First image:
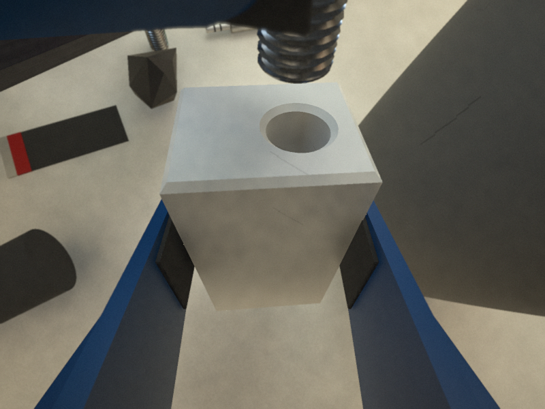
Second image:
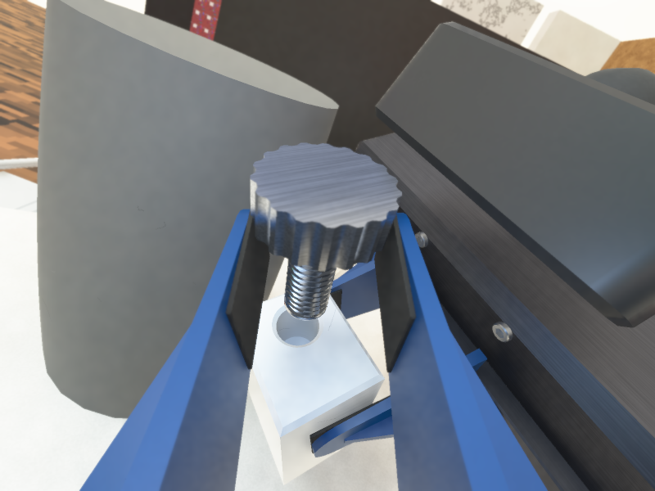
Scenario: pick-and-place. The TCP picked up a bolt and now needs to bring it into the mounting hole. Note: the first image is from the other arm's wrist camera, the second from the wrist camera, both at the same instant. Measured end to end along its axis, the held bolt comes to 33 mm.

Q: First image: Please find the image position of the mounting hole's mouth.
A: [298, 125]
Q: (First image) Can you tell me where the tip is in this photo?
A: [294, 62]
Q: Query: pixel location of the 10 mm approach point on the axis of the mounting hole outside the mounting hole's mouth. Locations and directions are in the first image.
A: [305, 65]
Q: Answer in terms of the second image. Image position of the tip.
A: [305, 303]
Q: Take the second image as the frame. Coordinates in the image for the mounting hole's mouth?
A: [297, 323]
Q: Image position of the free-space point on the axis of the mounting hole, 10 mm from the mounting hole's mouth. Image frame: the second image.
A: [298, 300]
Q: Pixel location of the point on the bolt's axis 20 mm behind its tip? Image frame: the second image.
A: [317, 237]
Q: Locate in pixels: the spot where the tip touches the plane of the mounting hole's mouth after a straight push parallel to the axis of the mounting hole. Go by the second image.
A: [303, 327]
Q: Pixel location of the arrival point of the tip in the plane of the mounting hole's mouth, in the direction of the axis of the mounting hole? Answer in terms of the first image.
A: [288, 129]
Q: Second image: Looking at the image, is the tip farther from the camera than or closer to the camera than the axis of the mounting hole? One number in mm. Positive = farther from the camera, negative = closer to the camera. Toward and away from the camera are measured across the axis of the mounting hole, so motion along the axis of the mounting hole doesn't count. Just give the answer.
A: -1
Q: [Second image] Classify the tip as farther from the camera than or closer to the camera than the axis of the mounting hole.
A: Closer
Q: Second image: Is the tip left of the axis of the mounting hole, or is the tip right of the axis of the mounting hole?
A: Right
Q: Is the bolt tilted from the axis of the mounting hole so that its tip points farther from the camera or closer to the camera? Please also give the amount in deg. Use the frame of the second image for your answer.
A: 3 degrees closer
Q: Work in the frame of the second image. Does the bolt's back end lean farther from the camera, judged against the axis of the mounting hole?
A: Yes
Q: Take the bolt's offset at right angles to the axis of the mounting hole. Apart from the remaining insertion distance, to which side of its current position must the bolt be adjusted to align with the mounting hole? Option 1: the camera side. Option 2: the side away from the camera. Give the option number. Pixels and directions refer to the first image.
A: 2
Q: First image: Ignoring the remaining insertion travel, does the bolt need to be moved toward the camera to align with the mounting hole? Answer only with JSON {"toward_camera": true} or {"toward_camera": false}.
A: {"toward_camera": false}
